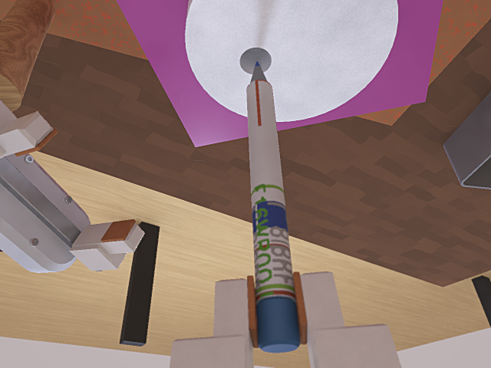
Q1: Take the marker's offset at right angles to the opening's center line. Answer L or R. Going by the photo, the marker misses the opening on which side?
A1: R
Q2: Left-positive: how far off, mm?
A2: -0.8 mm
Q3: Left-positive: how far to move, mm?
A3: 0.8 mm
